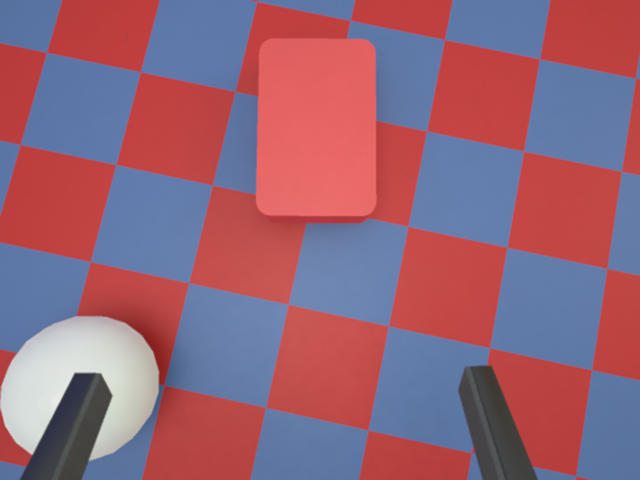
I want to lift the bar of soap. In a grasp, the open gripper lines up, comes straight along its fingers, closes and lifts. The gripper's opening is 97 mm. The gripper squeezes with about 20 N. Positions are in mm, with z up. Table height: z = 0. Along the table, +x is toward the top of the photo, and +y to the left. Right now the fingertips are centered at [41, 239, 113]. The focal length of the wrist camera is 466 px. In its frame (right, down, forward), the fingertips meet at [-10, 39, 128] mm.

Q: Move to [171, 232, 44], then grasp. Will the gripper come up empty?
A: Yes.
